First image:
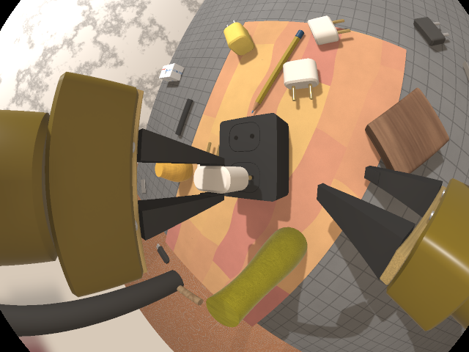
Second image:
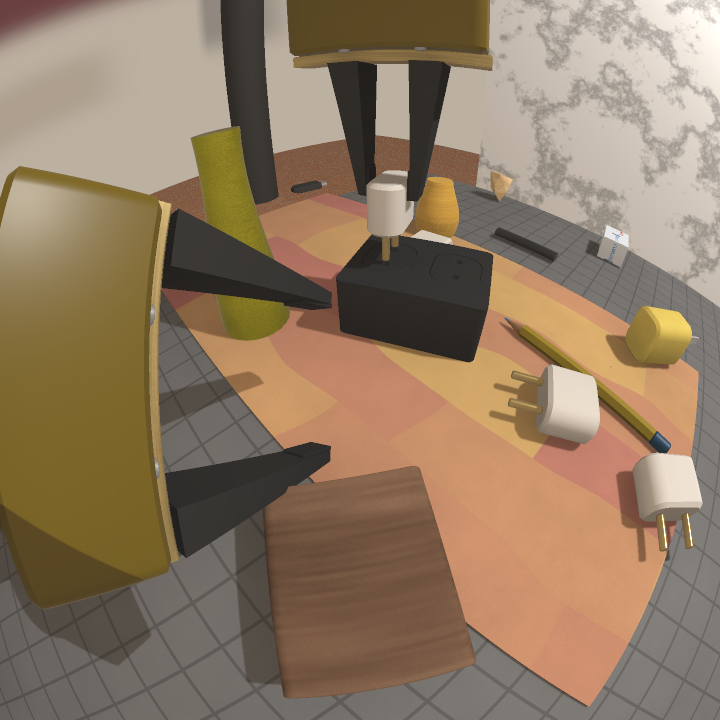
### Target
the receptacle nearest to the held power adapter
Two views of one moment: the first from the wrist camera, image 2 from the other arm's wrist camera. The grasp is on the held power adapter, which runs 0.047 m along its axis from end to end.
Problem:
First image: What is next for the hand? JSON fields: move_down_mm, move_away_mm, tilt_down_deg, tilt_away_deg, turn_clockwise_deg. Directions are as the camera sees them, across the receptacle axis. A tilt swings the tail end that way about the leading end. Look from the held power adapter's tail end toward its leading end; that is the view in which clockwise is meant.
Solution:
{"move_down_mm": 0.1, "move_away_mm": -0.3, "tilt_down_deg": 0, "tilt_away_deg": 0, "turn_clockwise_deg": 0}
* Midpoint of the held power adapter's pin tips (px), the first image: (241, 177)
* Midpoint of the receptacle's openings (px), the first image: (243, 177)
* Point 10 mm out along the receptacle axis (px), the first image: (237, 177)
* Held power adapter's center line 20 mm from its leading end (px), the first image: (229, 178)
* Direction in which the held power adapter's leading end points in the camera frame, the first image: [0.55, 0.00, 0.83]
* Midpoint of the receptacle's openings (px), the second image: (390, 256)
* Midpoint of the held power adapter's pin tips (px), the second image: (390, 252)
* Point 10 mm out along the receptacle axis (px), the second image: (390, 241)
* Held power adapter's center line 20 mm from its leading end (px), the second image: (391, 221)
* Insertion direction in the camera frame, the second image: [0.02, 0.70, 0.71]
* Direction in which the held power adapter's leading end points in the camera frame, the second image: [0.02, 0.70, 0.71]
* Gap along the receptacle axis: 2.5 mm
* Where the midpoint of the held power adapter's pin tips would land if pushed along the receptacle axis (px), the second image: (390, 256)
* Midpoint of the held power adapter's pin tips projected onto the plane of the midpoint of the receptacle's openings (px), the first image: (243, 177)
